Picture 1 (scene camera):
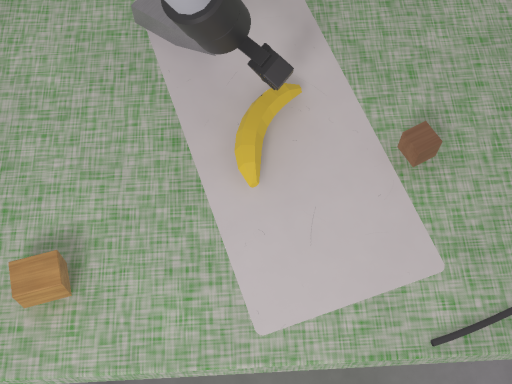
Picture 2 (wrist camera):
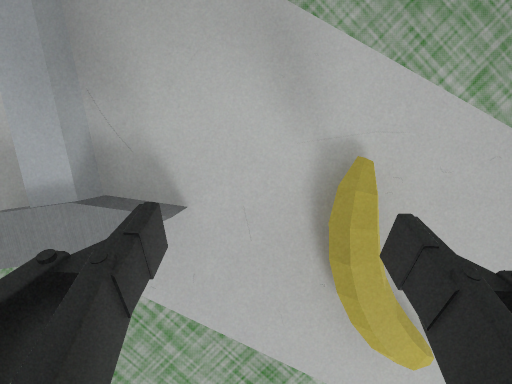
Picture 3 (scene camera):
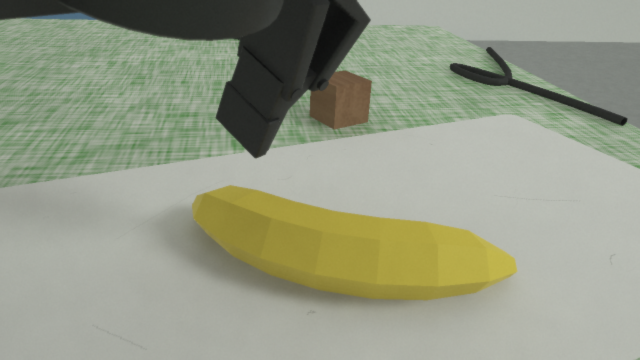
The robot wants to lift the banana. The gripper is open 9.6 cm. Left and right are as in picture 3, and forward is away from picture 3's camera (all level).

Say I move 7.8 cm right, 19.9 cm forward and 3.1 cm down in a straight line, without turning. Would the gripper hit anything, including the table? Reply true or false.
true
